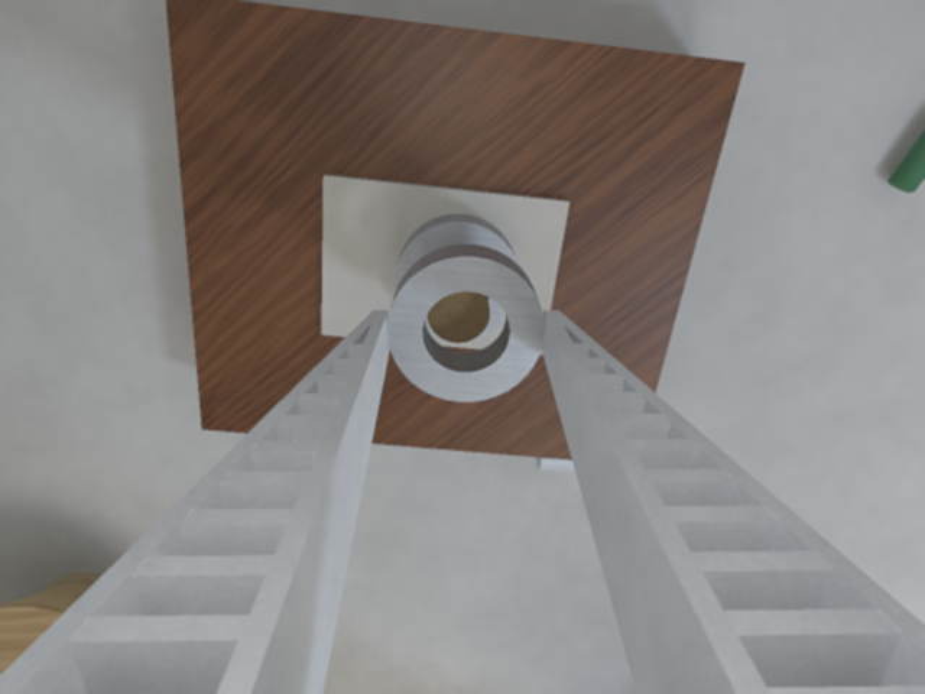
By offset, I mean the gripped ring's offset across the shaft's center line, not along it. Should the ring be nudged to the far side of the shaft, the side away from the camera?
Yes

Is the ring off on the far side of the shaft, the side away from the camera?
No

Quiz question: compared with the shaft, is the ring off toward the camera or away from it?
Toward it

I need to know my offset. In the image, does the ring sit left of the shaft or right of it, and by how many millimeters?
Right of it, 2.0 mm
